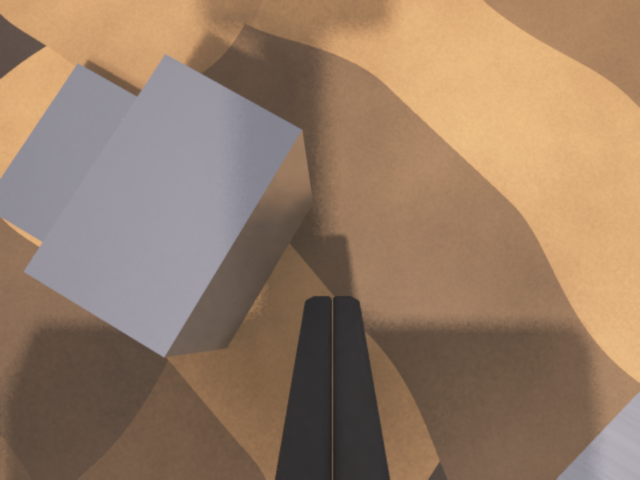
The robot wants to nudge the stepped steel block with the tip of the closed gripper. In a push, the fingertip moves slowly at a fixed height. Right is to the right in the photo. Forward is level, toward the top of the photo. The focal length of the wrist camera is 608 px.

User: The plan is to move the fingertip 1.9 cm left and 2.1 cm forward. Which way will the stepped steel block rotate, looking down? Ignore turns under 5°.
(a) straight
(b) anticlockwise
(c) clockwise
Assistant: b

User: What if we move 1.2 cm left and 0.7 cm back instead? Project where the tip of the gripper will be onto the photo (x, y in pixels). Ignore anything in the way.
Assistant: (272, 337)

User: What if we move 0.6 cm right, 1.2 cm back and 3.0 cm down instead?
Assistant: (357, 359)

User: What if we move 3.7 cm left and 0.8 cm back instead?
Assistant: (148, 341)
